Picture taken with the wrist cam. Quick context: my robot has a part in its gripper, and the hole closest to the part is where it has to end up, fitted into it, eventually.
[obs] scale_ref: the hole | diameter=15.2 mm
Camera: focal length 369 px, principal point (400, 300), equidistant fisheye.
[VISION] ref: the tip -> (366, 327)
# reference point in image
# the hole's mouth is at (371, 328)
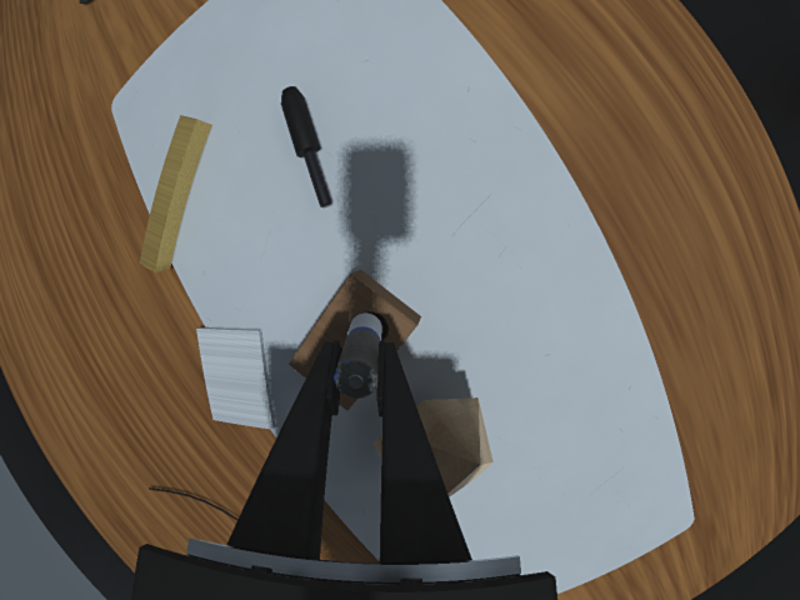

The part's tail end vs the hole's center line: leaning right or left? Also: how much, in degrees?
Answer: right, 10°
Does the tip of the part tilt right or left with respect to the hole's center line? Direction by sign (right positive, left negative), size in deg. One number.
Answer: -10
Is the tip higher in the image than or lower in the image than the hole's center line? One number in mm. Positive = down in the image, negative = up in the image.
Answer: -1.1
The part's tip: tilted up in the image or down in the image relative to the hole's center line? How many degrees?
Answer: up, 6°
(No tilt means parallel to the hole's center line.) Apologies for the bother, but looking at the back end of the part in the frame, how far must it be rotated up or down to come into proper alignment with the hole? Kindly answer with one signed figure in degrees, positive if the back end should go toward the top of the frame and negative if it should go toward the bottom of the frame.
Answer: +6°
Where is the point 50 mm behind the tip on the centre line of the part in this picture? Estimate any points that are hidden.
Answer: (355, 380)
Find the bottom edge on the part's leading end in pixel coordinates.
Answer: (366, 342)
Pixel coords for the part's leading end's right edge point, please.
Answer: (381, 327)
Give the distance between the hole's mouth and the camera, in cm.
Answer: 16.9 cm
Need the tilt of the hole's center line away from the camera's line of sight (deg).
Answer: 19°
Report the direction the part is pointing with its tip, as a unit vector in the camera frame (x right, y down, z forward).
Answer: [-0.02, -0.27, 0.96]
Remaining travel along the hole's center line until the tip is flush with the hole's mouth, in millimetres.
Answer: 2.6 mm
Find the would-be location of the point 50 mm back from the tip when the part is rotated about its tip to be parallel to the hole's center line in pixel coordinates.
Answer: (329, 365)
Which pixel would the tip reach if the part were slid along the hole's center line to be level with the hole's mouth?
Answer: (367, 326)
